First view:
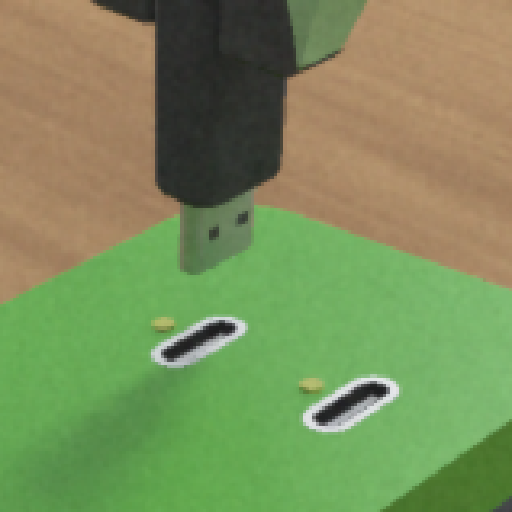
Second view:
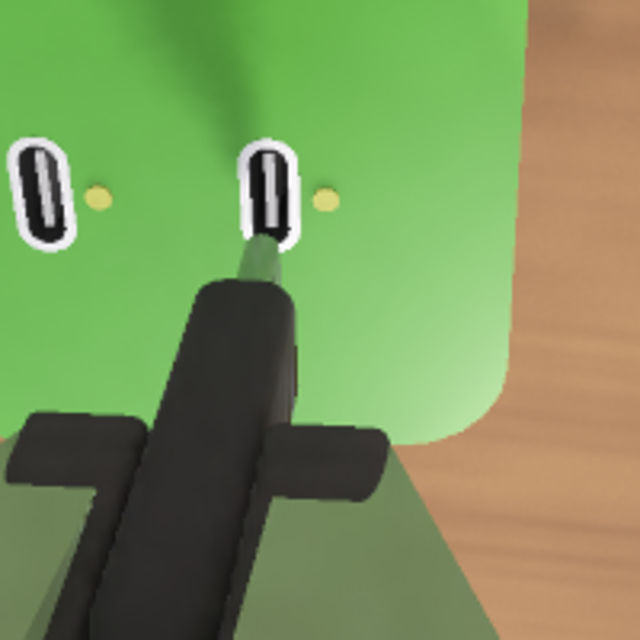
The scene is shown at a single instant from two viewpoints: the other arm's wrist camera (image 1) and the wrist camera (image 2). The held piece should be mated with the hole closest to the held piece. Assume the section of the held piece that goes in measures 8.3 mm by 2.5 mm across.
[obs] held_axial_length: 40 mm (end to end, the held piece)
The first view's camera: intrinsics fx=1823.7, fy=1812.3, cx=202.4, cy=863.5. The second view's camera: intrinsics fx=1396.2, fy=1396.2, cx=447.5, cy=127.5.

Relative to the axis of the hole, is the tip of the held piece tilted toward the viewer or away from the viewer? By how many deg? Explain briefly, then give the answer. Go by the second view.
If it were straight, the held piece would be seen about 37° from end-on
It's seen about 38° from end-on
Its back end leans 38 - 37 = 1° away from the viewer, so its tip points toward the viewer
Final answer: 1° toward
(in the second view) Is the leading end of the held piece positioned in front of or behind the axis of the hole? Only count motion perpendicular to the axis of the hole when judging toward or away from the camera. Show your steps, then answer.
The second view: tip at (264, 279), hole at (269, 197)
The first view: tip at (216, 257), hole at (199, 341)
Let g be the gap along the axis, d the offset away from the second view's camera, and s the offset to the right in the second view
s ≈ 0.6 mm
In the second view it looks 5.9 mm out along the axis: 0.55 g + 0.83 d = 5.9
In the first view it looks 7.0 mm out along the axis: 0.88 g + 0.28 d + 0.38 s = 7.0
Solving: g = 6.9 mm, d = 2.5 mm
Final answer: behind
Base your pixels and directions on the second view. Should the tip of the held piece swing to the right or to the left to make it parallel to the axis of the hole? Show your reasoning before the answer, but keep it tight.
Tip at (264, 279)
30 mm back along its center line: (176, 612)
If it were straight, that would be at (211, 611)
The difference has a component of 34.3 px to the left
At about 18.69 px/mm, that's 34.3 / 18.69 = 1.8 mm
Its back end leans asin(1.8 / 30) = 3° that way, so its tip points to the right
Final answer: left
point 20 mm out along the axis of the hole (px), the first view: (192, 114)
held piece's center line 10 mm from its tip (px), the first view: (219, 144)
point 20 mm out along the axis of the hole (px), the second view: (240, 369)
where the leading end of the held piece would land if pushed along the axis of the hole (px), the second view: (273, 226)
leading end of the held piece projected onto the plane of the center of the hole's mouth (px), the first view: (217, 329)
